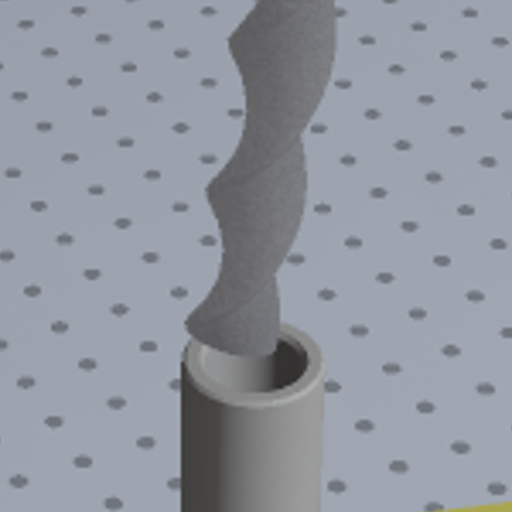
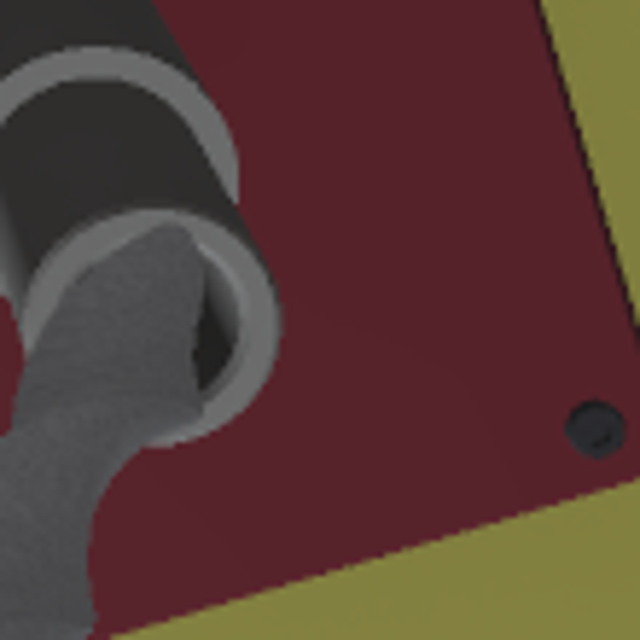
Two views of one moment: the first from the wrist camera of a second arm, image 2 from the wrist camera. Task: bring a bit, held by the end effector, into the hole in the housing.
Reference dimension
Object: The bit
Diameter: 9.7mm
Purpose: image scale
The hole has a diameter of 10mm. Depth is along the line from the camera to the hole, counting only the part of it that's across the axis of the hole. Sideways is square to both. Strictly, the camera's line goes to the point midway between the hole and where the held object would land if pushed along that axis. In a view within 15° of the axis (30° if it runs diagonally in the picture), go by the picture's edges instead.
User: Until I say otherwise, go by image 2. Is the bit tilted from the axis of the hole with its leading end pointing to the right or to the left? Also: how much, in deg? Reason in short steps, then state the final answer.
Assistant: Leading end at (163, 299)
30 mm back along its center line: (26, 541)
If it were straight, that would be at (248, 489)
The difference has a component of 225.5 px to the left
At about 20.74 px/mm, that's 225.5 / 20.74 = 10.9 mm
Its back end leans asin(10.9 / 30) = 21° that way, so its leading end points to the right
Final answer: 21° right
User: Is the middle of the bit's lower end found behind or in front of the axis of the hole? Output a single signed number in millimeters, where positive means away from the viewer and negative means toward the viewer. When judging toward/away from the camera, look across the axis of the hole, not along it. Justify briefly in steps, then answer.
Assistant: Image 2: leading end at (163, 299), hole at (153, 326)
Image 1: leading end at (230, 335), hole at (253, 359)
Let g be the gap along the axis, d the offset away from image 2's camera, and s the offset to the right in image 2
s ≈ 1.1 mm
In image 2 it looks -1.2 mm out along the axis: 0.33 g + 0.94 d - 0.01 s = -1.2
In image 1 it looks 2.3 mm out along the axis: 0.79 g + 0.2 d + 0.58 s = 2.3
Solving: g = 2.7 mm, d = -2.2 mm
Final answer: -2.2
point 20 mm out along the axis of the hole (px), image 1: (257, 199)
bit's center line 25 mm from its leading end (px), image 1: (254, 199)
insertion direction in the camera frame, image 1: [0.03, 0.84, 0.55]
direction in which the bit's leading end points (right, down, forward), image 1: [-0.03, 0.58, 0.81]
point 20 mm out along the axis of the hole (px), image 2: (205, 447)
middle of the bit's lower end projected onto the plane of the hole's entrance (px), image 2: (156, 285)
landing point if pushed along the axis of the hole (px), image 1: (230, 356)
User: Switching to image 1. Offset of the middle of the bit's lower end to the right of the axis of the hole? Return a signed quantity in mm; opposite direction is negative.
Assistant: -2.4
